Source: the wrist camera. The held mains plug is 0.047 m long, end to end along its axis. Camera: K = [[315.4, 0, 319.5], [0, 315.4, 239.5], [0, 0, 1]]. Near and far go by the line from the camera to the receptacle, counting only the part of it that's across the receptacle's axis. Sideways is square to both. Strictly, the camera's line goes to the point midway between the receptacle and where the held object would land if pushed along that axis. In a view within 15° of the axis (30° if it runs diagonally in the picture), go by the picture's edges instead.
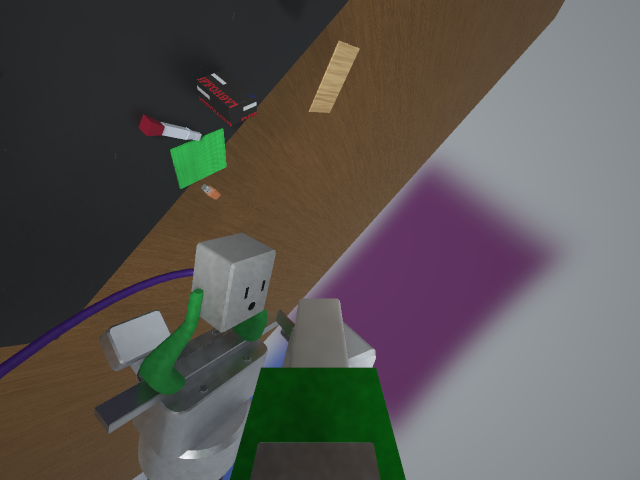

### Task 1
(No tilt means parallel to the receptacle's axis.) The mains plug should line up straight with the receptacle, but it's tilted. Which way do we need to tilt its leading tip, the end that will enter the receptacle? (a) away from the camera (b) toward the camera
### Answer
b
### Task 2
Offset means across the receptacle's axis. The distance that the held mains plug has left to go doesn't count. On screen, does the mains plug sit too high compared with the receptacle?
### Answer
No
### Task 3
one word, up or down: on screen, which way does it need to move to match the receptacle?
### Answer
up
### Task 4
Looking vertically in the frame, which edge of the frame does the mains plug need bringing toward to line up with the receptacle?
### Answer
The top edge
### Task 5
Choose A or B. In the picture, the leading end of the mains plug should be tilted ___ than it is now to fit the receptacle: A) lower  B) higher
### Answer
A
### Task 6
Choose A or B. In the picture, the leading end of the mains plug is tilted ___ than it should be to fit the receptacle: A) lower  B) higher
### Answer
B
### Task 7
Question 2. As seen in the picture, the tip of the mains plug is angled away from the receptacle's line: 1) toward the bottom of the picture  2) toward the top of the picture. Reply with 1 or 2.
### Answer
2
